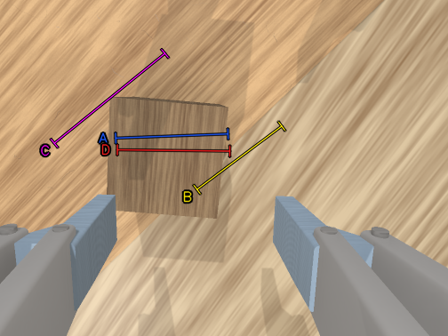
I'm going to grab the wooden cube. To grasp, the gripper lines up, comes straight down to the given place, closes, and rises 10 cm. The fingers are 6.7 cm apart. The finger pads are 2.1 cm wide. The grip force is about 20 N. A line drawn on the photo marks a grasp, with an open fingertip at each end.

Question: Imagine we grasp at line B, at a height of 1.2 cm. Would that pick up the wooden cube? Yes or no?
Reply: No
